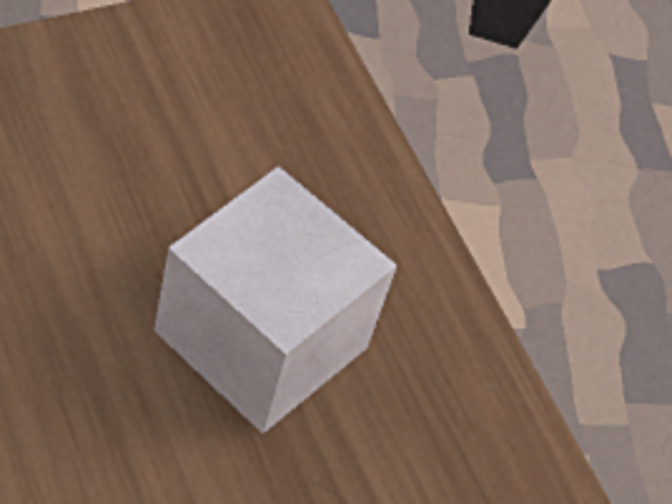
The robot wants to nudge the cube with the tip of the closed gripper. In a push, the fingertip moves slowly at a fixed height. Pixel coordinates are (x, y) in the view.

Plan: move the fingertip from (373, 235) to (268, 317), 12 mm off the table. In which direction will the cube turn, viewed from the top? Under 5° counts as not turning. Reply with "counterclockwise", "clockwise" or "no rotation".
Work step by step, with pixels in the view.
In the view, it goes mostly left.
The center of mass is at (270, 299). Projected to the push's height, it's at (265, 318).
The push's line passes through the center of mass.
Pushing left, through the center of mass, slides it with almost no turn.
Answer: no rotation
